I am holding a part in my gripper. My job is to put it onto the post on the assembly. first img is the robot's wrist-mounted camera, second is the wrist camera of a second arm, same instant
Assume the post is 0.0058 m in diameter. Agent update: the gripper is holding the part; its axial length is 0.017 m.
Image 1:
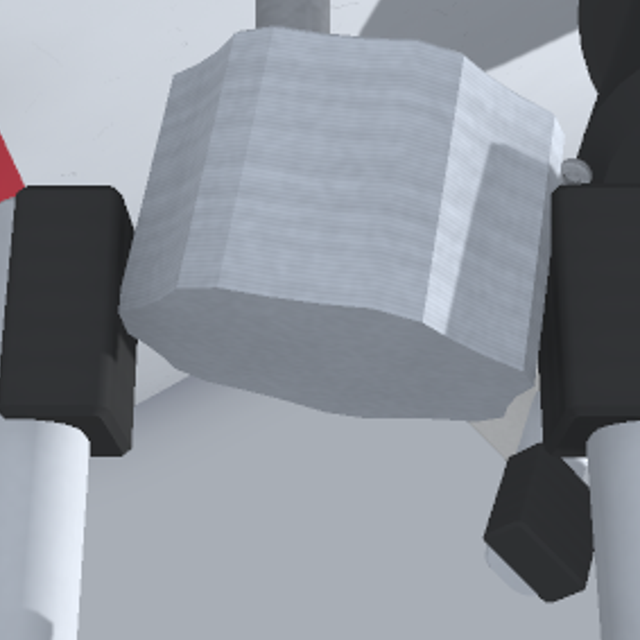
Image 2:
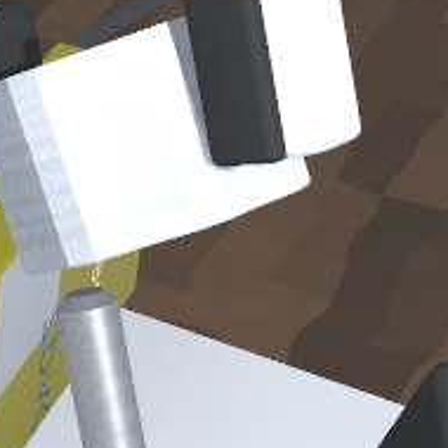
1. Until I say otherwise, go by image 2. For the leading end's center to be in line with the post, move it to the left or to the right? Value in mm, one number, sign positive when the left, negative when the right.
8.4
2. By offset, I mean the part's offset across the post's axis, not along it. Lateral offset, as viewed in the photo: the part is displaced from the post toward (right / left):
Right
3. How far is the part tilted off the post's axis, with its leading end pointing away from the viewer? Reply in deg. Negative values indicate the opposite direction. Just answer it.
-7
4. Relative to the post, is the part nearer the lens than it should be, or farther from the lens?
Farther
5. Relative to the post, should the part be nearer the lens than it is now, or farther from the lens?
Nearer
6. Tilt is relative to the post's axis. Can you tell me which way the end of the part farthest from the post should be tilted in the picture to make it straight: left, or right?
Right
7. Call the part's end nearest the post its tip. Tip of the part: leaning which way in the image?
Right
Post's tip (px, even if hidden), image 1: (292, 106)
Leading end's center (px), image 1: (366, 119)
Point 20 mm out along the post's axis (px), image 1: (289, 369)
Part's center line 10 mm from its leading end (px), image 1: (341, 254)
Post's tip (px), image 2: (84, 292)
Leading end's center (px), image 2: (166, 227)
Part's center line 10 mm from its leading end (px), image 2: (132, 123)
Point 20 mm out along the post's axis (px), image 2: (42, 77)
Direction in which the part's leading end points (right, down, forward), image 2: [0.32, 0.95, 0.04]
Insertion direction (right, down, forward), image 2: [0.21, 0.96, 0.18]
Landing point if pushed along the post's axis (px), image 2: (175, 271)
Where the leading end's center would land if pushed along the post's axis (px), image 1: (365, 65)
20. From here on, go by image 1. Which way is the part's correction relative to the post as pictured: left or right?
Left
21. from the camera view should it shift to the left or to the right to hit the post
to the left
